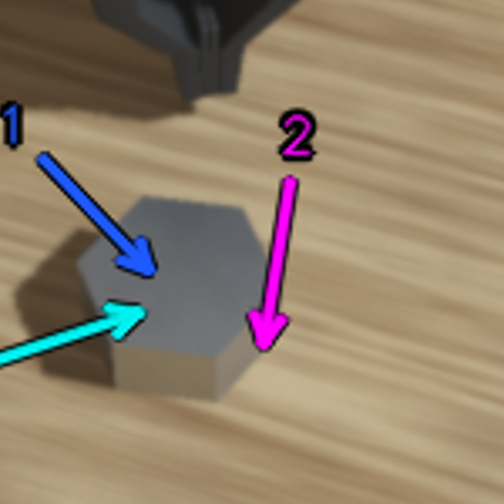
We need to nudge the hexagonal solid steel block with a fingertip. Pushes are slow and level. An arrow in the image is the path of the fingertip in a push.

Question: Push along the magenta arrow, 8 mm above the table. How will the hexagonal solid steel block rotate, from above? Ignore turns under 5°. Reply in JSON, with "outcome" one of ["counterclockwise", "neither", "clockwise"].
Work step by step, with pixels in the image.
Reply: The push goes from [290, 181] to [263, 343].
In the image, it goes mostly down.
The center of mass is at [179, 298].
The push's line passes right of the center of mass.
Pushing down, right of the center of mass, turns it clockwise.
Answer: {"outcome": "clockwise"}
